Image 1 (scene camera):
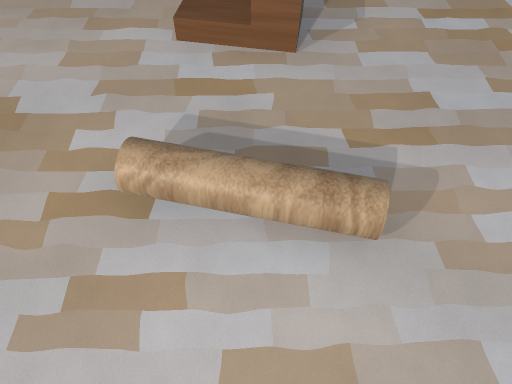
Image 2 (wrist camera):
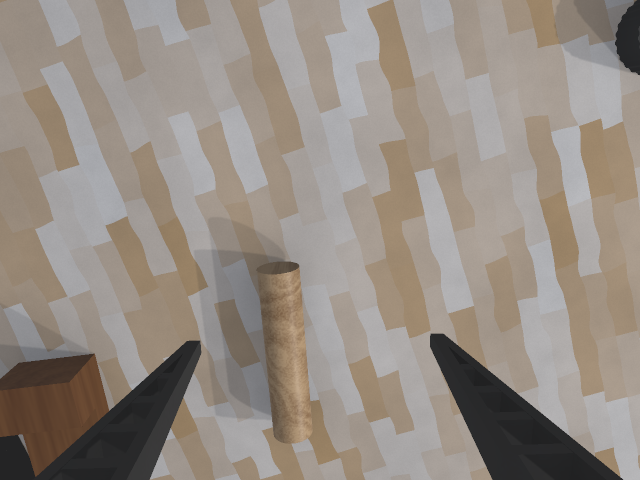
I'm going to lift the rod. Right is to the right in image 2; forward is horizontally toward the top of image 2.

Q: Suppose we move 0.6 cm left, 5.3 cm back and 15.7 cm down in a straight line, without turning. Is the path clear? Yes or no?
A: Yes
